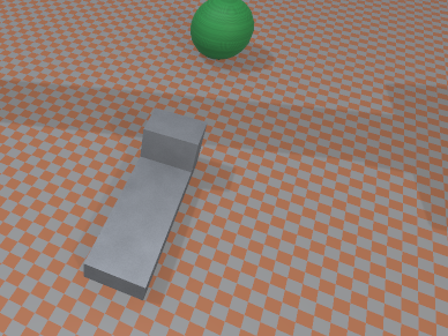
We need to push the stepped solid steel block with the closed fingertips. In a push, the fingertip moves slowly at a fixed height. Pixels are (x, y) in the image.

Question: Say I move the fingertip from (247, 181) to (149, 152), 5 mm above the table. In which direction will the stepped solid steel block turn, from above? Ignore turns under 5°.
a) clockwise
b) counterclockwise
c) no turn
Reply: b
